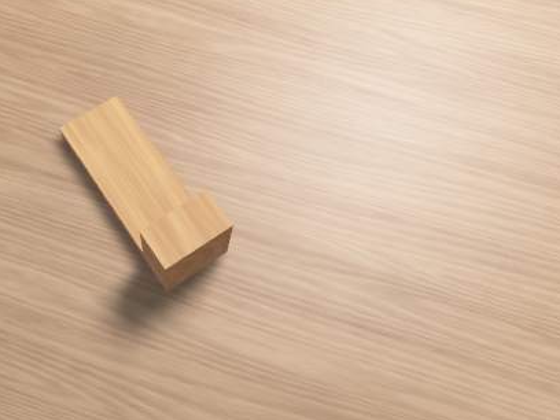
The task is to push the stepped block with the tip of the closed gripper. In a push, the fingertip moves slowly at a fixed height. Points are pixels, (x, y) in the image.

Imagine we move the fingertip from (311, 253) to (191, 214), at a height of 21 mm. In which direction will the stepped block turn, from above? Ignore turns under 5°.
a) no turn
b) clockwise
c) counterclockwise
b
